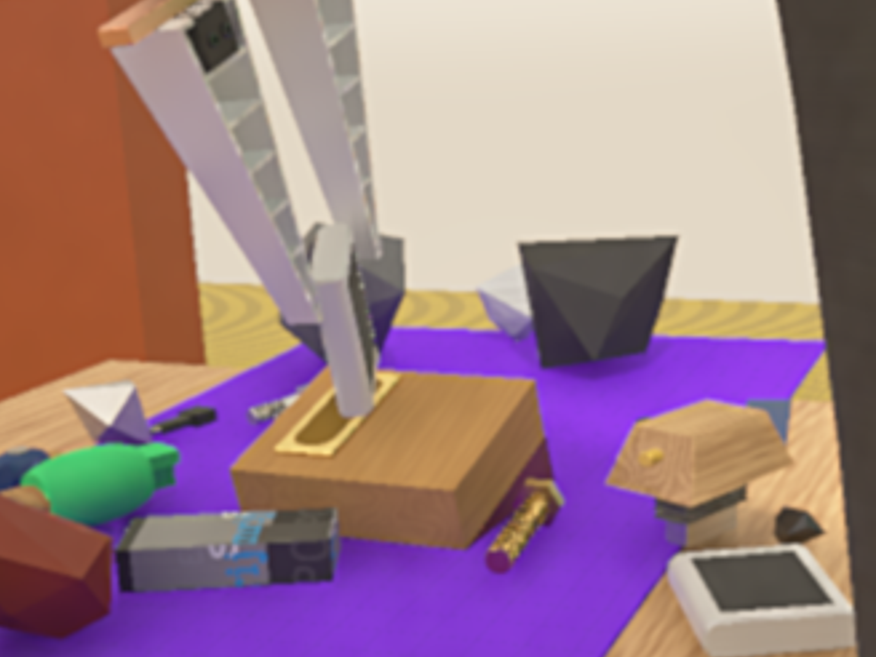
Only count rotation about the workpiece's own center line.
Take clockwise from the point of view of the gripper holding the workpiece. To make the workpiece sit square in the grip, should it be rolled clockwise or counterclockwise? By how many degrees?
clockwise, 23 degrees
